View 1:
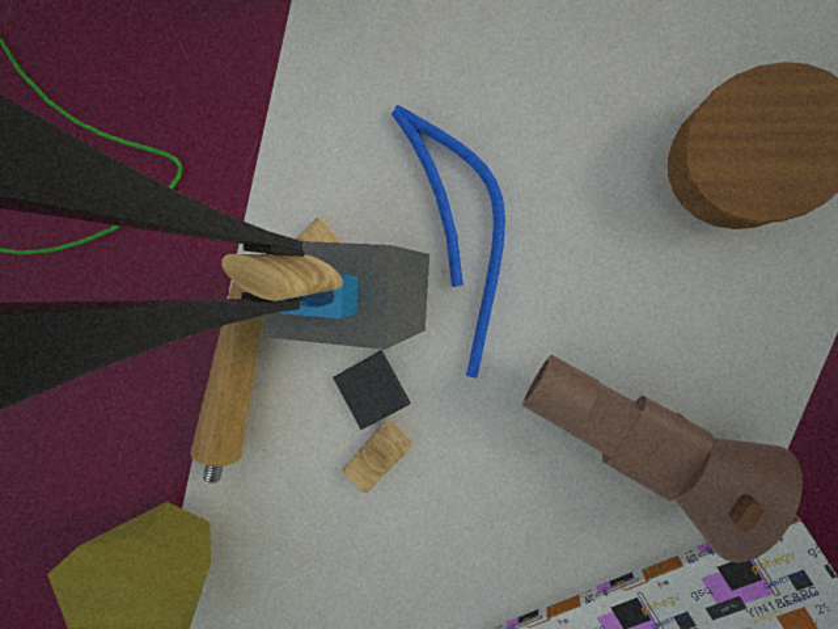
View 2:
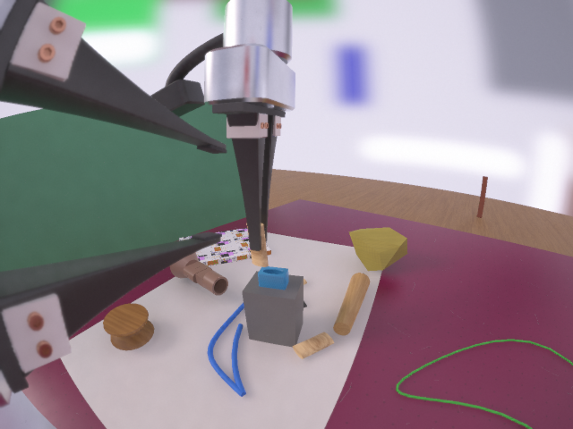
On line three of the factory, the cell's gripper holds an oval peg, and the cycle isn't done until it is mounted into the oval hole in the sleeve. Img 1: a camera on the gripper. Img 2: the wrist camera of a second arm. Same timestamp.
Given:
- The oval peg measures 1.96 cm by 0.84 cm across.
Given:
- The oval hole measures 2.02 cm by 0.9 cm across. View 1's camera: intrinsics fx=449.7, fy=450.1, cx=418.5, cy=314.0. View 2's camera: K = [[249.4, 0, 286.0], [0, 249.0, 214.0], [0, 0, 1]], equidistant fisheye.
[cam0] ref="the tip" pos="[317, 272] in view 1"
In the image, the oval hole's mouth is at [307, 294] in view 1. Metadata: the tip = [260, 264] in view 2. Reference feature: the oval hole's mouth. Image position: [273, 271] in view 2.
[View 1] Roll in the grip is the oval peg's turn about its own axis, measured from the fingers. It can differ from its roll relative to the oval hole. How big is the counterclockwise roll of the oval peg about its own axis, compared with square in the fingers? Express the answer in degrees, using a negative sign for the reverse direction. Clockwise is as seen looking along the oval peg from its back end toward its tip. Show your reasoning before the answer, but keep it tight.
Across its tip, its midline runs from [312, 283] to [322, 260]
Square in the fingers, that would run from [316, 284] to [317, 259]
So it's rolled about 24° clockwise
=> -24
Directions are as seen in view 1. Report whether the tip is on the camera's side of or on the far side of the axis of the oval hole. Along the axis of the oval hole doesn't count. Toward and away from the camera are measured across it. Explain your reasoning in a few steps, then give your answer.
View 1: tip at [317, 272], oval hole at [307, 294]
View 2: tip at [260, 264], oval hole at [273, 271]
Let g be the gap along the axis, d the offset away from view 1's camera, and s the offset downward in view 1
s ≈ -7.9 mm
In view 1 it looks -3.7 mm out along the axis: 0.48 g + 0.88 d + 0.04 s = -3.7
In view 2 it looks 7.1 mm out along the axis: 0.86 g - 0.12 d + 0.49 s = 7.1
Solving: g = 11.4 mm, d = -10.0 mm
=> camera's side
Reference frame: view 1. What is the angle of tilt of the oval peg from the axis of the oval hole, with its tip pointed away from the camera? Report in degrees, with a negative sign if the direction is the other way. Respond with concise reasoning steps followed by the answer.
Tip at [317, 272]
30 mm back along its center line: [272, 275]
If it were straight, that would be at [265, 270]
The difference has a component of 6.7 px towards the camera
At about 3.26 px/mm, that's 6.7 / 3.26 = 2.1 mm
Its back end leans asin(2.1 / 30) = 4° that way, so its tip points away from the camera
=> +4
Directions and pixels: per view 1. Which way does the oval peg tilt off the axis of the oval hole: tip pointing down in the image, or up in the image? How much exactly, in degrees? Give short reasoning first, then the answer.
Tip at [317, 272]
30 mm back along its center line: [272, 275]
If it were straight, that would be at [265, 270]
The difference has a component of 5.4 px down in the image
At about 3.71 px/mm, that's 5.4 / 3.71 = 1.5 mm
Its back end leans asin(1.5 / 30) = 3° that way, so its tip points up in the image
=> up, 3°
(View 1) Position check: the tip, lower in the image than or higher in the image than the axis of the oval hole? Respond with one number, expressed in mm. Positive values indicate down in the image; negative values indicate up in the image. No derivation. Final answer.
-7.9
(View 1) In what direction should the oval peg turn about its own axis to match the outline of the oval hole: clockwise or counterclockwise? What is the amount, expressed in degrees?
counterclockwise, 24°
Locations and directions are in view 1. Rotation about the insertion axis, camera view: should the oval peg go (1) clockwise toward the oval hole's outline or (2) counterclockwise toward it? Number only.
2
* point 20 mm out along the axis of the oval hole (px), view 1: [277, 296]
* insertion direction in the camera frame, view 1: [0.25, -0.08, 0.96]
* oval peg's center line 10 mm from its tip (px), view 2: [258, 254]
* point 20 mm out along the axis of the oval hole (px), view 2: [272, 252]
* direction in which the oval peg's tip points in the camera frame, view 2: [0.08, 0.97, 0.25]
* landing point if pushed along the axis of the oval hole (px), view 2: [261, 274]
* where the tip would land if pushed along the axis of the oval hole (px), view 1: [331, 272]
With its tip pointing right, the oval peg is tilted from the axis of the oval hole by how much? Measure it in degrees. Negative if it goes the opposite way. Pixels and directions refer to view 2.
+3
